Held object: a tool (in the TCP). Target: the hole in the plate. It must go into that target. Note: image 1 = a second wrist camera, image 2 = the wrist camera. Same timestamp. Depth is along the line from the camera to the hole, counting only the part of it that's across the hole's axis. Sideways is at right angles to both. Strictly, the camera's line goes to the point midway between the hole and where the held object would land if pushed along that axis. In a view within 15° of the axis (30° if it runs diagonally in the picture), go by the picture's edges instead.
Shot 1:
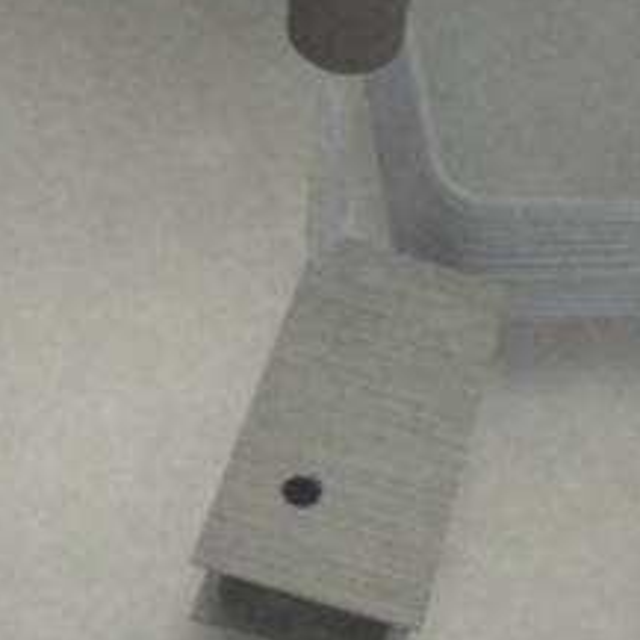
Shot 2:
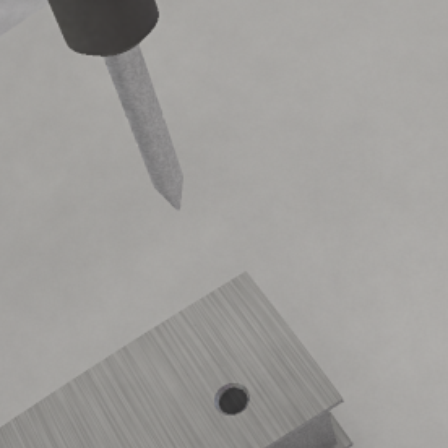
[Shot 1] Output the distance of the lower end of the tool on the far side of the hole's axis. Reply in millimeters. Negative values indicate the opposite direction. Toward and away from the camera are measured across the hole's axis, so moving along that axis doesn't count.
-5.5
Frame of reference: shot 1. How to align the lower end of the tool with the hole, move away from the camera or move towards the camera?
Away
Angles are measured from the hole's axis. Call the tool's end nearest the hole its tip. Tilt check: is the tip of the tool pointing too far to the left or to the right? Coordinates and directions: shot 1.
right
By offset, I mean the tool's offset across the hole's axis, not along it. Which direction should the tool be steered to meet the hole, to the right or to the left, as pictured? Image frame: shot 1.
It should be steered to the right.
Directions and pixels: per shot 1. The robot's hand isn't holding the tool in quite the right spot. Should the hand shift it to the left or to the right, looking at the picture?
It should shift it to the right.
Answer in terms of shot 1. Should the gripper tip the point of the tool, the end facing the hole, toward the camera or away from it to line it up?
Toward the camera
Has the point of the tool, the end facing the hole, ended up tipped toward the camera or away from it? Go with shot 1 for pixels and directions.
Away from it
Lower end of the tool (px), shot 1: (319, 270)
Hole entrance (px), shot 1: (301, 488)
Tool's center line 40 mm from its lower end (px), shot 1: (345, 23)
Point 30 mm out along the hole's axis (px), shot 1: (317, 401)
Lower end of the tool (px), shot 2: (178, 208)
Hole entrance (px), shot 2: (231, 399)
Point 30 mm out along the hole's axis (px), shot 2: (199, 334)
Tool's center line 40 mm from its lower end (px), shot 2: (109, 18)
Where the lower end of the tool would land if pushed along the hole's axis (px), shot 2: (258, 393)
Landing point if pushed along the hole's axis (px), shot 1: (280, 510)
